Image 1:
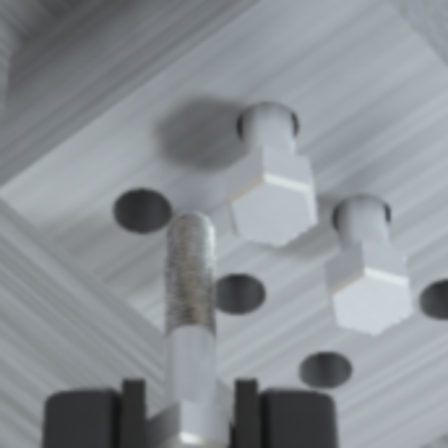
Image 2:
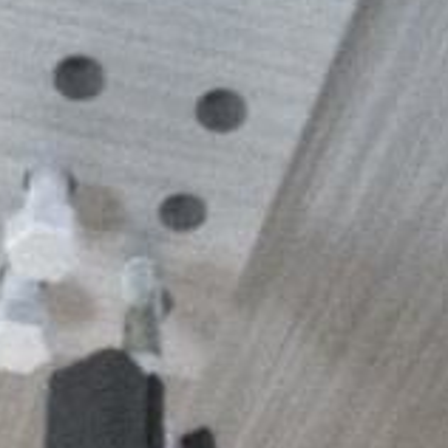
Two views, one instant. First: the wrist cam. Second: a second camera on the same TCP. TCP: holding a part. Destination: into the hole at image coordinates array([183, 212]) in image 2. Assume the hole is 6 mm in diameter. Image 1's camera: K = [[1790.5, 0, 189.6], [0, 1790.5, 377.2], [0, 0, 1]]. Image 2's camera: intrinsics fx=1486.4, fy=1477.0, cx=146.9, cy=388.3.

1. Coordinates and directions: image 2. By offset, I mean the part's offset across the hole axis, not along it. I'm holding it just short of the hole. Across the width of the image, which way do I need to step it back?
To the right.
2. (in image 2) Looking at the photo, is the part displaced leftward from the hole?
Yes
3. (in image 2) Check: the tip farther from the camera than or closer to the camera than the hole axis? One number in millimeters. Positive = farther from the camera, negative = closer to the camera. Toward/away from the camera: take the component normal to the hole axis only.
+9.1
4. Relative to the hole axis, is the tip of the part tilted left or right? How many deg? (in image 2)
0°
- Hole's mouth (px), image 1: x=237, y=294
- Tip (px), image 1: x=190, y=229
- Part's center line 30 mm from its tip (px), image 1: x=190, y=447
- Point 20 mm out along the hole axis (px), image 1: x=241, y=433
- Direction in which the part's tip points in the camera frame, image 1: [0.00, -0.71, 0.70]
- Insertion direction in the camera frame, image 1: [0.00, -0.71, 0.70]
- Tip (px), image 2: x=143, y=272
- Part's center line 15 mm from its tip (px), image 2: x=142, y=356
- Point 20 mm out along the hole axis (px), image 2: x=186, y=327
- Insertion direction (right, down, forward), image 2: [0.00, -0.71, 0.70]
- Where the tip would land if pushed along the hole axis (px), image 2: x=143, y=271
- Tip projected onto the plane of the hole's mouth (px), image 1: x=190, y=228
